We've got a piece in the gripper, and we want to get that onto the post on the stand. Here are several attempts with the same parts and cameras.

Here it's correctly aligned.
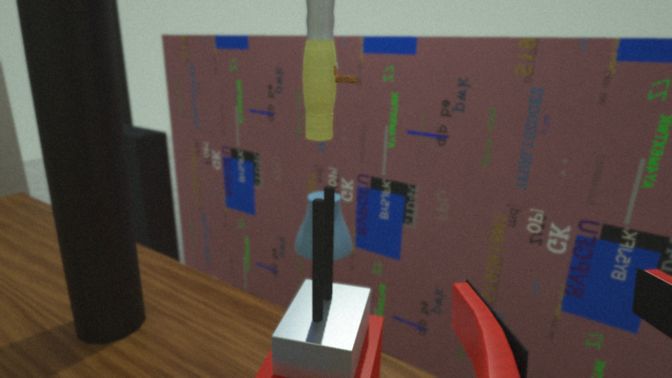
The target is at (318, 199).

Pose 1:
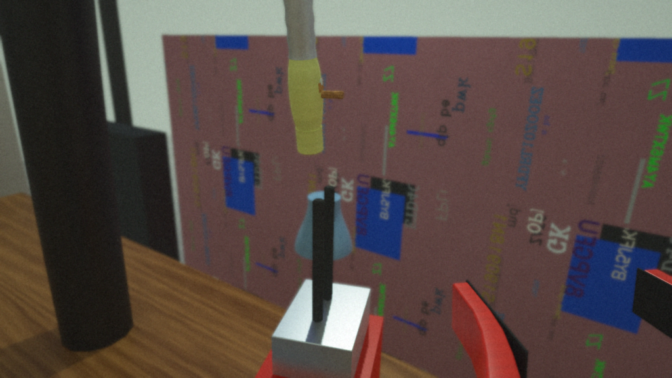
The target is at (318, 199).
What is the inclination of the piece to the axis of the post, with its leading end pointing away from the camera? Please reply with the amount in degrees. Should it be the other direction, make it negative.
11
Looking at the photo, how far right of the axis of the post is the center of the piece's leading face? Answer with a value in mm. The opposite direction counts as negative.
-3.8
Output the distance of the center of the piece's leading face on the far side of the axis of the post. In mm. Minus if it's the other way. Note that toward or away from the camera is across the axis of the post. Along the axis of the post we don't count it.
3.0
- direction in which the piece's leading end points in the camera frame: [0.05, 0.87, 0.48]

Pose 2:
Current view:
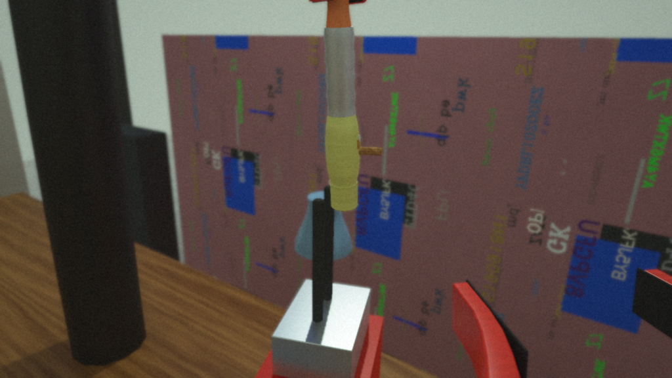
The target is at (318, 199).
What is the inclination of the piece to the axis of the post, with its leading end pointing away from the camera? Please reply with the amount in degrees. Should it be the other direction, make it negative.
6
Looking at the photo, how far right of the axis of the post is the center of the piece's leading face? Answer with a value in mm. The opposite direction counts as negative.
11.5
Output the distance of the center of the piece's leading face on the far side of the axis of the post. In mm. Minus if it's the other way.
-9.9
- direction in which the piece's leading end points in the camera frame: [0.04, 0.91, 0.41]

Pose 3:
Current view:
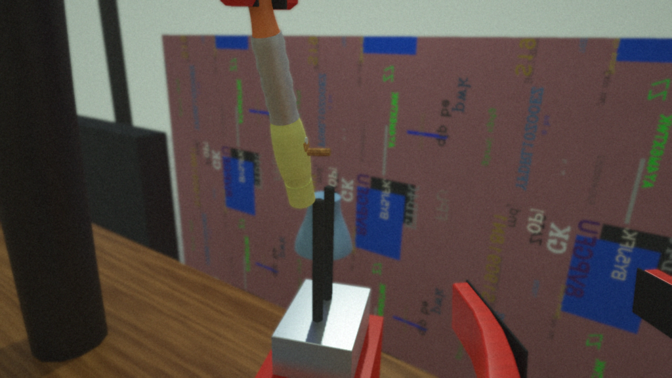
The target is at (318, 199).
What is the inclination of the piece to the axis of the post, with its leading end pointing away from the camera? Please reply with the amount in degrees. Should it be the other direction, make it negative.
18
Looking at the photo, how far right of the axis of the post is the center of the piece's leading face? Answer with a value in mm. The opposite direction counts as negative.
-7.2
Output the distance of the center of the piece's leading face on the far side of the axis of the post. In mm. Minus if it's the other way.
-6.8
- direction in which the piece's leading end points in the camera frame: [0.12, 0.80, 0.59]

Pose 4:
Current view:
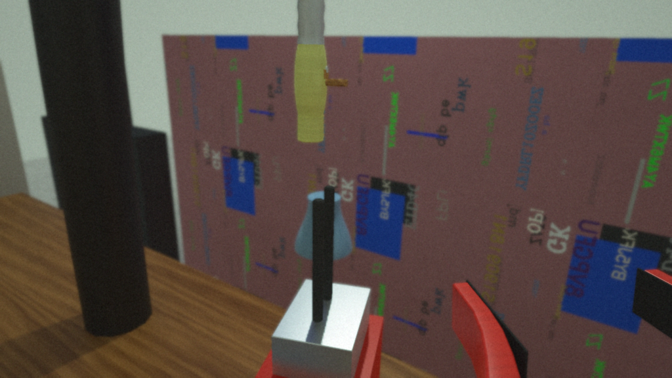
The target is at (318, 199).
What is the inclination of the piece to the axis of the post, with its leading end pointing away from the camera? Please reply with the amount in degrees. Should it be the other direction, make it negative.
0
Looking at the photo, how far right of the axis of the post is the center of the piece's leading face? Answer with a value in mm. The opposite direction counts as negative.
-3.7
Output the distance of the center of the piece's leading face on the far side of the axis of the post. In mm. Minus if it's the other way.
4.2
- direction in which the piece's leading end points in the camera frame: [-0.02, 0.95, 0.31]

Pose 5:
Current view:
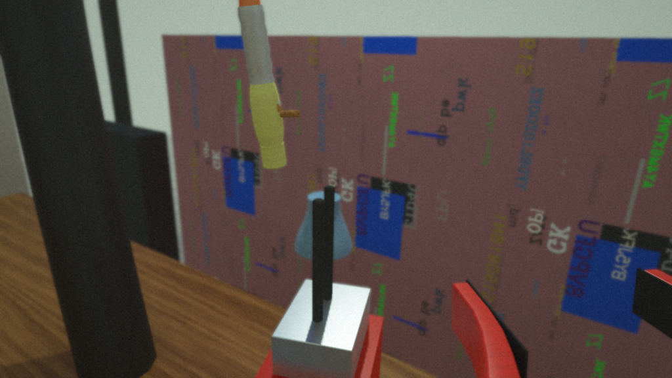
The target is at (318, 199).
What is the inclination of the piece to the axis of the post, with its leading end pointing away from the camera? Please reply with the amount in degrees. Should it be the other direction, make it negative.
5
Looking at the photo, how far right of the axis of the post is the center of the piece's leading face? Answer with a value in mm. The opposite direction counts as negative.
-20.3
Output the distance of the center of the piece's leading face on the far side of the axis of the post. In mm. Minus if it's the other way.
21.8
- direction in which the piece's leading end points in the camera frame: [0.09, 0.91, 0.40]

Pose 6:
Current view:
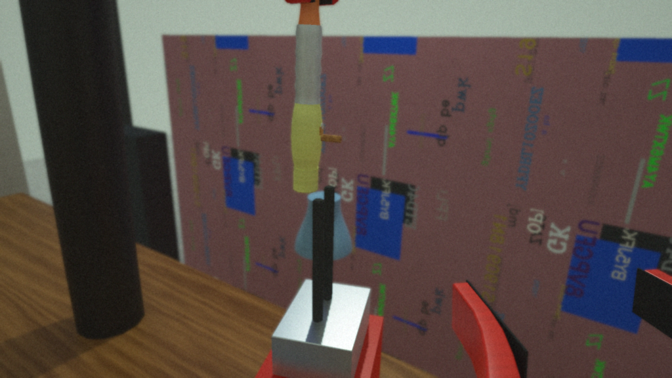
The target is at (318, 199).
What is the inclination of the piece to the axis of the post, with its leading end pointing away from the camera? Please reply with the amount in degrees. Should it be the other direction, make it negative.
0
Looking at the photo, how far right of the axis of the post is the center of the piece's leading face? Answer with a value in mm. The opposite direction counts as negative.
-6.0
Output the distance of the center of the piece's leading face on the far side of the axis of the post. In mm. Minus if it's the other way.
8.2
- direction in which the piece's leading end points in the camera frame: [-0.04, 0.95, 0.32]
